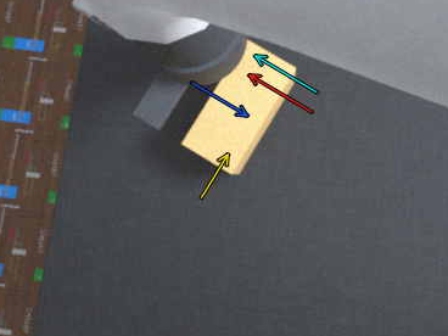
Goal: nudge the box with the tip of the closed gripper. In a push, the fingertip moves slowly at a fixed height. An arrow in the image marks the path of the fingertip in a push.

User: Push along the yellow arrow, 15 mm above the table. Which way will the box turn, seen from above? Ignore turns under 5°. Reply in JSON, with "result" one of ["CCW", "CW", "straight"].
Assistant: {"result": "straight"}
